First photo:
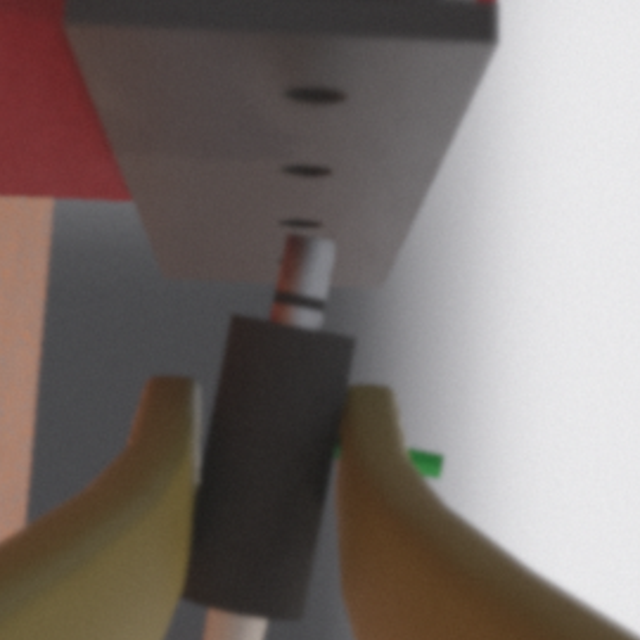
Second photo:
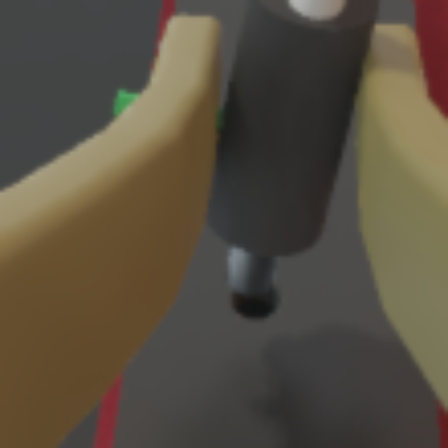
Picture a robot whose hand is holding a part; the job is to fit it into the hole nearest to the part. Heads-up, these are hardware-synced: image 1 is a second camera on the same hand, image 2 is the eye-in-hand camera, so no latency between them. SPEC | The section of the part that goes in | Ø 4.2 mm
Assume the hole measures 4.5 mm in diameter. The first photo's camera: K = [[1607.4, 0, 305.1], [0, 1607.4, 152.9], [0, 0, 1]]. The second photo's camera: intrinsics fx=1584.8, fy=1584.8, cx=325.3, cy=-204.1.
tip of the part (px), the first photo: (311, 238)
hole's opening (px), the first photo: (305, 171)
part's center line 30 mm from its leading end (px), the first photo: (240, 601)
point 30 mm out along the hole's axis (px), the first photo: (291, 529)
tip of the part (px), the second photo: (248, 279)
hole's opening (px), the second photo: (256, 299)
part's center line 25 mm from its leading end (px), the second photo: (303, 45)
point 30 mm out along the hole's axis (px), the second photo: (264, 49)
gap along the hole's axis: 6 mm
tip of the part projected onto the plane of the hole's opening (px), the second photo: (247, 328)
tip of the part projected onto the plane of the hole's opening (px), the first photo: (314, 162)
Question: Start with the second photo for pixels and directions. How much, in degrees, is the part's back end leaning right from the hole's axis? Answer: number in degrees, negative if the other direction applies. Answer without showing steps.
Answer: 8.8
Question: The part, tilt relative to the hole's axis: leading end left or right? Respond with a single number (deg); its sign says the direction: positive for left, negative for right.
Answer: 8.8
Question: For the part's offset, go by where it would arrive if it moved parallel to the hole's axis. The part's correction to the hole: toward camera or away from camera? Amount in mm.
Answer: Away from camera, 3 mm.
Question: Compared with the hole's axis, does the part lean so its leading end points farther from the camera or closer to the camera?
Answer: closer
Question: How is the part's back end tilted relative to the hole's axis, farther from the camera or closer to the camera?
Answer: farther
